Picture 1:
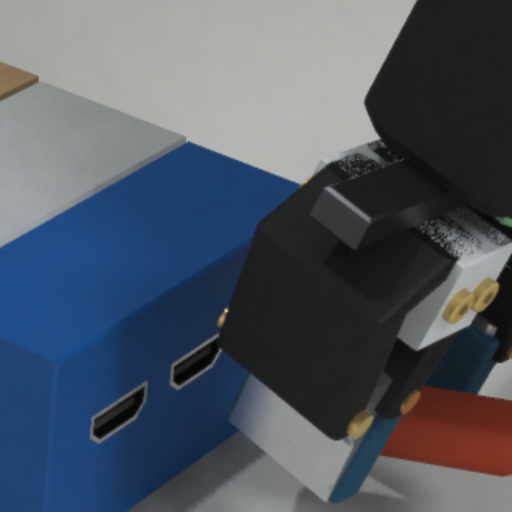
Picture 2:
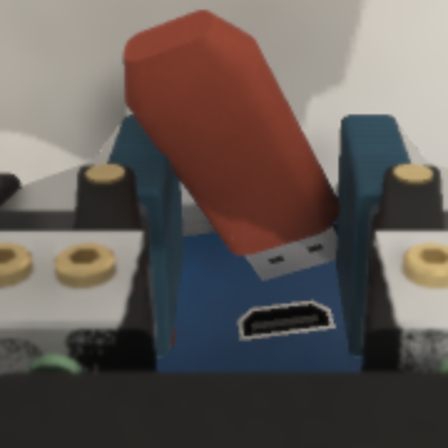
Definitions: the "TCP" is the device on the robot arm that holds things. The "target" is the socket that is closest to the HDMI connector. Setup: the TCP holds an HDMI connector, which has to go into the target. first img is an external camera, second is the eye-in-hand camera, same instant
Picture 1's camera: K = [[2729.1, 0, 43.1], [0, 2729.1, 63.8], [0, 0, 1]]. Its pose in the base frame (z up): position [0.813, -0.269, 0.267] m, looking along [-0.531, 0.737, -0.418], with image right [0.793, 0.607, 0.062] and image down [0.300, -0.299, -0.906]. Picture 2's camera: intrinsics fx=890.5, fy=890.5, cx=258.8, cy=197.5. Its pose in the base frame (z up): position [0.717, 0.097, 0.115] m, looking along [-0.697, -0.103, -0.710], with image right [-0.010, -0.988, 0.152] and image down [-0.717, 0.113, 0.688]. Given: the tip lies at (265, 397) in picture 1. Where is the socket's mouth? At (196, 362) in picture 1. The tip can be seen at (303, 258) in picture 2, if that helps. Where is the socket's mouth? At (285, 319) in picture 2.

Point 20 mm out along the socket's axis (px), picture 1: (293, 404)
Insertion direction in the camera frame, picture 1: [-0.79, -0.30, 0.53]
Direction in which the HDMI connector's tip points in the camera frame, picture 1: [-0.96, -0.14, 0.23]
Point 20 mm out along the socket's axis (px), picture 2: (286, 237)
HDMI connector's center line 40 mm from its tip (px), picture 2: (193, 78)
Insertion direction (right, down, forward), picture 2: [0.01, 0.72, 0.70]
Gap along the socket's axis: 15.9 mm
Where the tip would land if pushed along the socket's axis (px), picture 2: (301, 321)
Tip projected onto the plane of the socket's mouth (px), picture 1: (188, 363)
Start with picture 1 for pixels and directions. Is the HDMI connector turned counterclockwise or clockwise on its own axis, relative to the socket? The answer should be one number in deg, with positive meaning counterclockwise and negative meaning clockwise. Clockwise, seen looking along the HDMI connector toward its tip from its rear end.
-6
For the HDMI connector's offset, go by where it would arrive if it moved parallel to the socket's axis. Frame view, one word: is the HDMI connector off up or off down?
down
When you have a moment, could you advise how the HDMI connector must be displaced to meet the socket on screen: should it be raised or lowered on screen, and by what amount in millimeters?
Raised, 0.7 mm
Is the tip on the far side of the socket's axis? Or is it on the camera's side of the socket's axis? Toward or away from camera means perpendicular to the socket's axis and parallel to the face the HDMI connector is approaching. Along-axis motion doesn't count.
Camera's side
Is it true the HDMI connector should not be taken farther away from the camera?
No
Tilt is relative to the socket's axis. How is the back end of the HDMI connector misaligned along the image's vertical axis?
Tilted up
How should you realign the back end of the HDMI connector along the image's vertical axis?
Tilt it down
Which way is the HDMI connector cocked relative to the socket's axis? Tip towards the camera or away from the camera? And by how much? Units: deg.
Towards, 17 degrees
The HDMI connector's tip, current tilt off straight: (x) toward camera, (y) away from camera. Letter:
x
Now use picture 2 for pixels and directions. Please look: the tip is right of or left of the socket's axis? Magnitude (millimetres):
Right, 2.8 mm
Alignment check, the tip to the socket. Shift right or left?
Left
